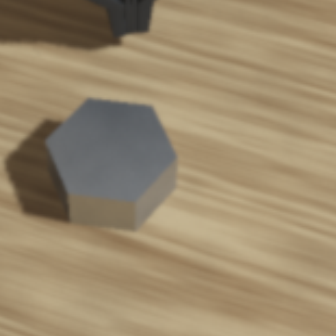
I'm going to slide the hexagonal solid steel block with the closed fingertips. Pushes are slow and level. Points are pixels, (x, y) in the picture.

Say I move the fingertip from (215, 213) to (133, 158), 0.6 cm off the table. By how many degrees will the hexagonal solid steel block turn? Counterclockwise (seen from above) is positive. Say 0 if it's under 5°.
39
